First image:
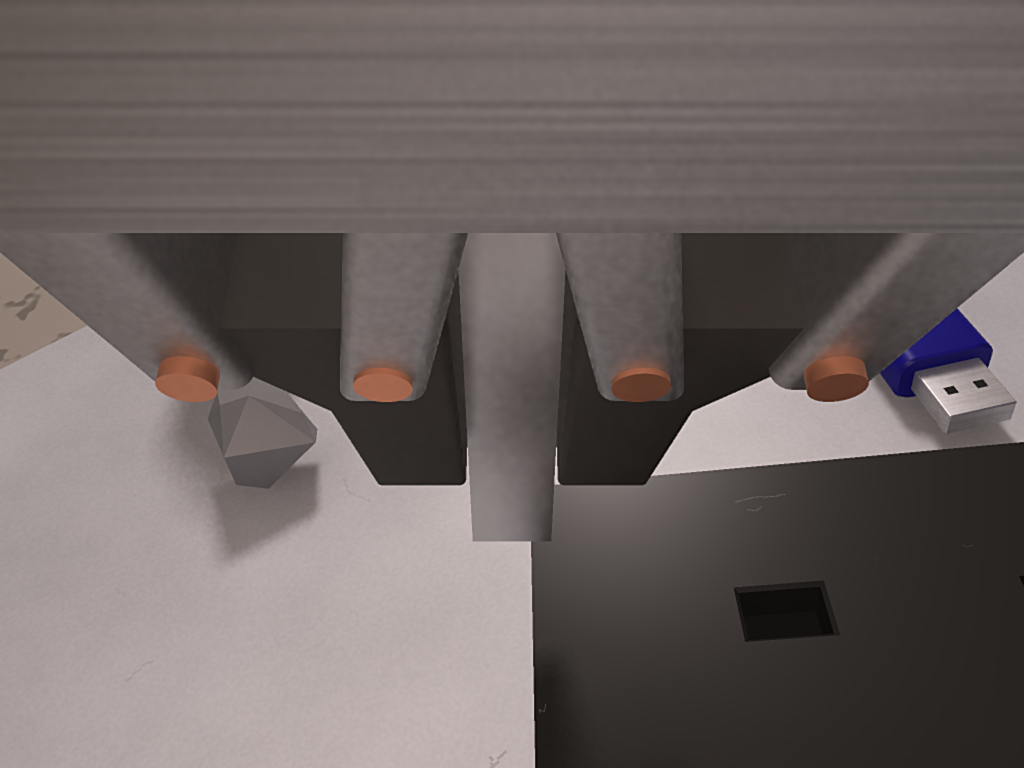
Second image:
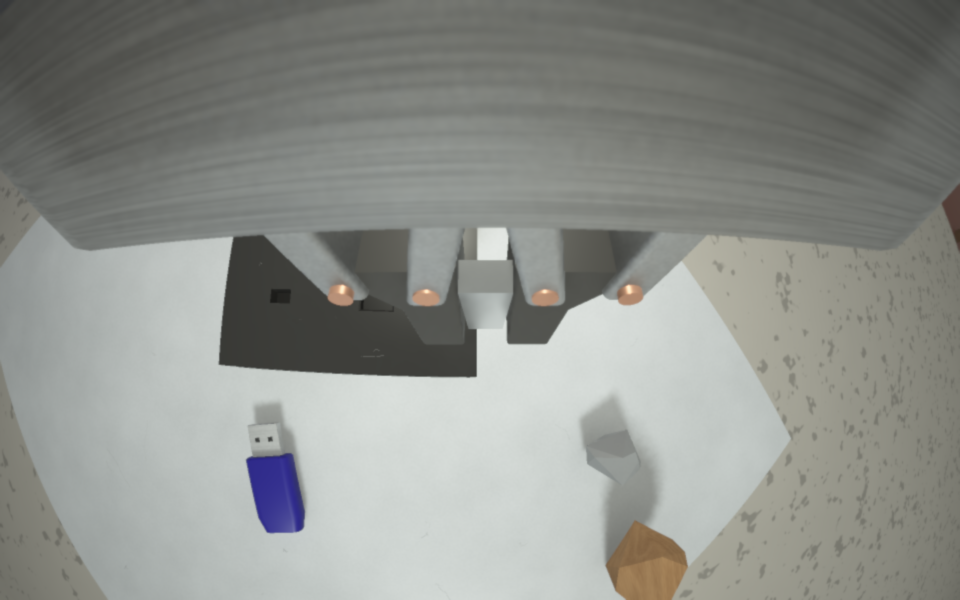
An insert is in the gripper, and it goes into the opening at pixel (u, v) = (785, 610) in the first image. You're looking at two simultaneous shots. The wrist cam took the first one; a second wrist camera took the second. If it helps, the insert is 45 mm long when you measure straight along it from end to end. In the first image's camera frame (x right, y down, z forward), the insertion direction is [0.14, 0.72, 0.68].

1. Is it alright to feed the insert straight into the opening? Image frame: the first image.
Not yet. Swing the insert's top 8° left, pivoting on its leading end. Shift the insert 3.34 cm right and 0.53 cm toward the camera. Then push it straight in.
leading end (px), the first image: [511, 521]
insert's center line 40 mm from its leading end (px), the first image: [511, 262]
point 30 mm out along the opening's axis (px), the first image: [806, 453]
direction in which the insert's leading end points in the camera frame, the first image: [0.00, 0.72, 0.70]
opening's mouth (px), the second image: [376, 299]
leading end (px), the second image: [485, 318]
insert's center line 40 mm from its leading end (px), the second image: [485, 283]
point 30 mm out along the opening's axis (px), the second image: [362, 274]
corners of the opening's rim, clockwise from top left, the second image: [361, 288], [393, 289], [392, 310], [360, 309]
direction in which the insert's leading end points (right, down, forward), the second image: [0.00, 0.21, 0.98]
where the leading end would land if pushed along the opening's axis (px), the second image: [479, 324]
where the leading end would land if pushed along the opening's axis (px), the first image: [526, 581]
